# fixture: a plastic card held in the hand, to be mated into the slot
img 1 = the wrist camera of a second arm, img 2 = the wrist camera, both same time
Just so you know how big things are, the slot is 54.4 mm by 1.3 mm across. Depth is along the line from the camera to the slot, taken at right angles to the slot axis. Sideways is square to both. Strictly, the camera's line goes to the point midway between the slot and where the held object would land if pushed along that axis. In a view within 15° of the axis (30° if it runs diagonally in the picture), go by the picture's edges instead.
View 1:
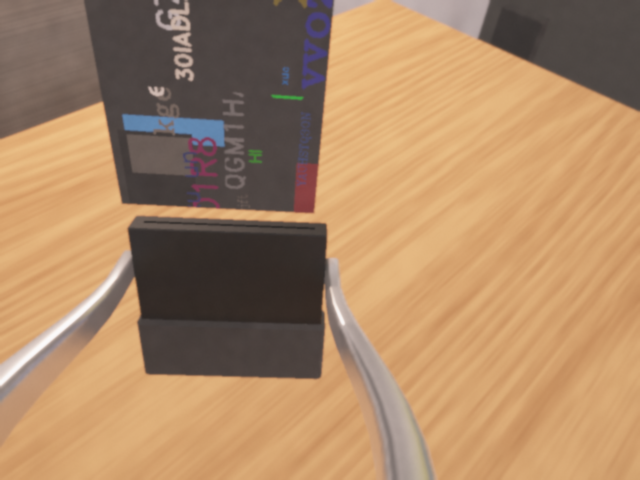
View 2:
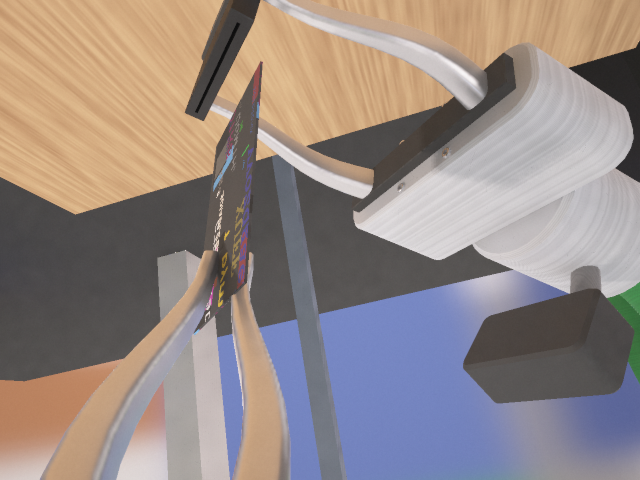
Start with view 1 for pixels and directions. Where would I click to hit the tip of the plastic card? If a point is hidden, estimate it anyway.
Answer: [219, 208]

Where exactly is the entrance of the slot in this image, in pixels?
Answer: [230, 225]

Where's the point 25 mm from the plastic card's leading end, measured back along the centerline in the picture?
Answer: [215, 126]

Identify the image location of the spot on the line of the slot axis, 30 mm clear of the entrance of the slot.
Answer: [226, 133]

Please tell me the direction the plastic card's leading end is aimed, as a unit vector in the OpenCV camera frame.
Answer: [-0.08, 0.80, 0.59]

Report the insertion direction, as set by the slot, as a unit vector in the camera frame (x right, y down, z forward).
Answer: [-0.05, 0.87, 0.48]

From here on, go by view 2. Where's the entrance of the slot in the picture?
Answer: [215, 72]

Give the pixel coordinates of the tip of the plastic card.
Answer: [237, 108]

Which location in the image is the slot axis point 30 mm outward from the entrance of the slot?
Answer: [196, 127]

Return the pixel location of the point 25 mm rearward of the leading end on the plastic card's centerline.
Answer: [232, 158]

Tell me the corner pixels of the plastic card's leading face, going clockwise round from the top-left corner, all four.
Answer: [259, 63], [261, 64], [219, 145], [217, 144]

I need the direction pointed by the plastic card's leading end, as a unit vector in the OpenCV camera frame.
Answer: [0.00, -0.88, 0.47]

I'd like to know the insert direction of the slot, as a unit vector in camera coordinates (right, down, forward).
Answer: [0.13, -0.85, 0.50]

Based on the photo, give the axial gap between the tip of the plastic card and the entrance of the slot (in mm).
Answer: 11.9

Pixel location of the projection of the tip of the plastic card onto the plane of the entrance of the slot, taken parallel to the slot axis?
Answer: [243, 87]

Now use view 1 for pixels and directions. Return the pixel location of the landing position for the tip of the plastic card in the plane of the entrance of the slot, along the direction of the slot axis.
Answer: [221, 244]

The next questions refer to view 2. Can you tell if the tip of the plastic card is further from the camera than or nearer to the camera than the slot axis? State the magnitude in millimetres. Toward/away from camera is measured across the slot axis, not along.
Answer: 2.3 mm further

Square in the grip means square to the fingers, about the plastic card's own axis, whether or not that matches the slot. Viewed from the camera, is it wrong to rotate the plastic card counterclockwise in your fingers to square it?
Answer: No

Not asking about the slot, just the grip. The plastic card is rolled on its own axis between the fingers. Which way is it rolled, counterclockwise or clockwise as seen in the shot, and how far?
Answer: Clockwise, 23.8°

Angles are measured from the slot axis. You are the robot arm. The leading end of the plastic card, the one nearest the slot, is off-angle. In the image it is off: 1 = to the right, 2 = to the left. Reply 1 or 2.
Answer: 2

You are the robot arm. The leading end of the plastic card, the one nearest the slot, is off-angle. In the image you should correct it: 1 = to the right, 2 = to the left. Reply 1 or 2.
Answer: 1

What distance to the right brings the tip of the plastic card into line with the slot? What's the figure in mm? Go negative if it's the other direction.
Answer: -12.3

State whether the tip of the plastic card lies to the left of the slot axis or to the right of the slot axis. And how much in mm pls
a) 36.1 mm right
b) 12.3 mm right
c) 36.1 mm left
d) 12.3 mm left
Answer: b

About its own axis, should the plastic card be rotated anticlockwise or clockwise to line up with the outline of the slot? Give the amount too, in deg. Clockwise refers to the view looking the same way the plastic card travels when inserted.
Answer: 1.4 degrees clockwise

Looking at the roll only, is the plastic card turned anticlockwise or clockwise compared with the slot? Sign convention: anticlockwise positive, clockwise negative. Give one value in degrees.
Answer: 1.4
